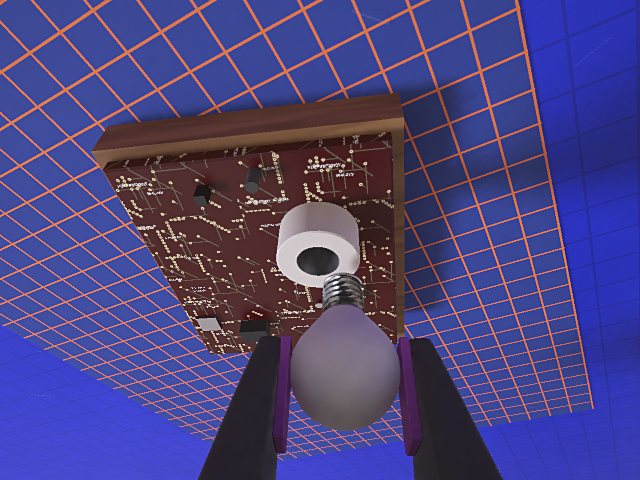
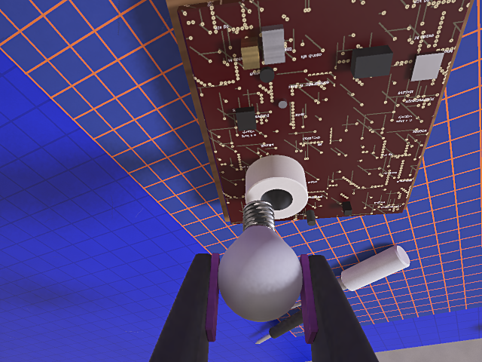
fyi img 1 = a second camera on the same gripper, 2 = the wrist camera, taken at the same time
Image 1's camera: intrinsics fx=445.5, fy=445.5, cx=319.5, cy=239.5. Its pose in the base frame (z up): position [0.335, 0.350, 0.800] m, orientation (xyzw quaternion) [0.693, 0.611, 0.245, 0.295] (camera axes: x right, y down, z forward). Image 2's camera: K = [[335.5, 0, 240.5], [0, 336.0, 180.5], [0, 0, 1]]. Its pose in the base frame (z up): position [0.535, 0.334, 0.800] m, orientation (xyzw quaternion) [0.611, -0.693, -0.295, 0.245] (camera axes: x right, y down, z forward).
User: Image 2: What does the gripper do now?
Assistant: Move the gripped bulb 7.2 mm right and 2.8 mm to the far side. Then slide it straight in.
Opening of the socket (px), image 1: [318, 261]
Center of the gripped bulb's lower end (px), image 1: [342, 284]
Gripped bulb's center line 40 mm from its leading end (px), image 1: [345, 419]
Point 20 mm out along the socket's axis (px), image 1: [316, 317]
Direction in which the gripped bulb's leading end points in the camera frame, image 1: [0.02, -0.70, 0.72]
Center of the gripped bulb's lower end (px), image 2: [258, 209]
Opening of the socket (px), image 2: [276, 200]
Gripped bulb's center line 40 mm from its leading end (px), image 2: [260, 313]
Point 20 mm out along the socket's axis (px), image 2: [279, 241]
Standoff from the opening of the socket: 6.9 mm
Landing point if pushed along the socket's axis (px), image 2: [258, 196]
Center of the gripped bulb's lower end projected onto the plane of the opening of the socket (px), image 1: [342, 267]
